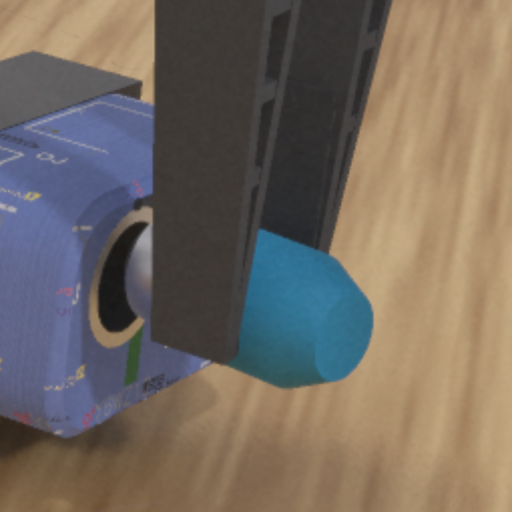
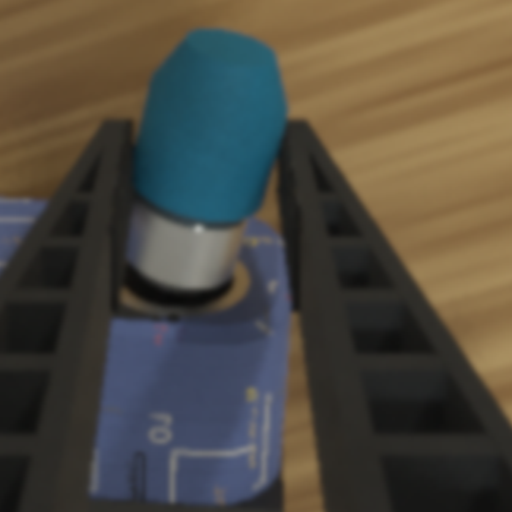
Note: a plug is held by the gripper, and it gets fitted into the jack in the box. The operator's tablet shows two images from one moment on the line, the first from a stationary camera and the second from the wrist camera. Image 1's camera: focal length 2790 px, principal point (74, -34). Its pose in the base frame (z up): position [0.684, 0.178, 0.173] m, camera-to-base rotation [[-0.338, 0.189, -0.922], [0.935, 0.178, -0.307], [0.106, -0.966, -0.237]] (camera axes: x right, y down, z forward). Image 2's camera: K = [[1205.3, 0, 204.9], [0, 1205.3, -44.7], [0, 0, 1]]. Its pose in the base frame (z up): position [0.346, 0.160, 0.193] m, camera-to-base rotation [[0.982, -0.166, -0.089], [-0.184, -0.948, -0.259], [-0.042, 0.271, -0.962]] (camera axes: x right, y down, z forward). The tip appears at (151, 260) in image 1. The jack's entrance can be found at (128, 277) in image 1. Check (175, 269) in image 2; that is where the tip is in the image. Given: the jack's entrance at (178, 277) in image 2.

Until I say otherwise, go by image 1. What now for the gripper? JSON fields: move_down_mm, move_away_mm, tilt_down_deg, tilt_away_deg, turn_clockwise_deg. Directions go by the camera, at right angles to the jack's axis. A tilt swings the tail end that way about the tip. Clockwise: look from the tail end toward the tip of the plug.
{"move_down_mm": 3.3, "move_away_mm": 1.0, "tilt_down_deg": -3, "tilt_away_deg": 10, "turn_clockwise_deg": 0}
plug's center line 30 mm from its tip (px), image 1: (314, 324)
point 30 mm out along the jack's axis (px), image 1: (310, 335)
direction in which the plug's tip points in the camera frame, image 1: [-0.72, -0.23, 0.65]
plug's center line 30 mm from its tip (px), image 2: (222, 82)
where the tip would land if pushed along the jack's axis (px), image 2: (174, 289)
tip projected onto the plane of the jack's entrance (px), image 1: (132, 254)
